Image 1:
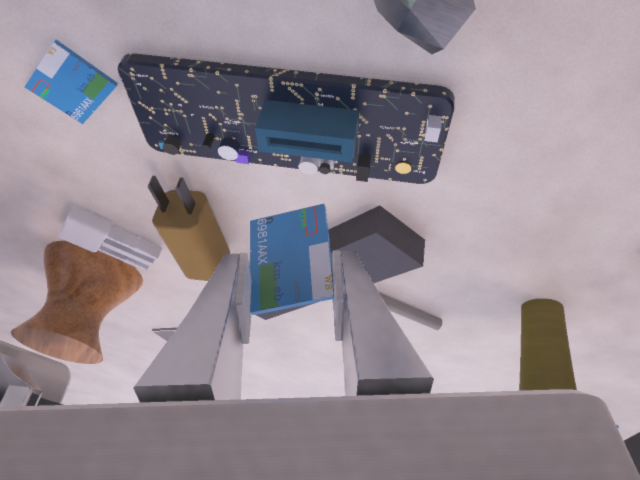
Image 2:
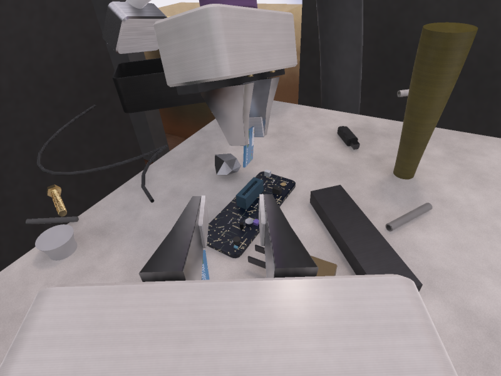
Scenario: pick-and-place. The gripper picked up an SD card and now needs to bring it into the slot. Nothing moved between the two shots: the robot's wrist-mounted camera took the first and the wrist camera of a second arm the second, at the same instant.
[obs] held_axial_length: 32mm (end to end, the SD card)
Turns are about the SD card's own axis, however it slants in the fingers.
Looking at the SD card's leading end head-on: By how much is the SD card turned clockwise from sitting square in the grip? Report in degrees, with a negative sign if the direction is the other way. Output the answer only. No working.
15.8

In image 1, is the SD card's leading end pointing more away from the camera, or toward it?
away

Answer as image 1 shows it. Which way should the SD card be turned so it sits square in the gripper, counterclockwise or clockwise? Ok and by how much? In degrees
15.8° clockwise

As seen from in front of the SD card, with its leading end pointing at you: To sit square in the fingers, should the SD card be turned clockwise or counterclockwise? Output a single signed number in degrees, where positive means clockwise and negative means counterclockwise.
-15.8
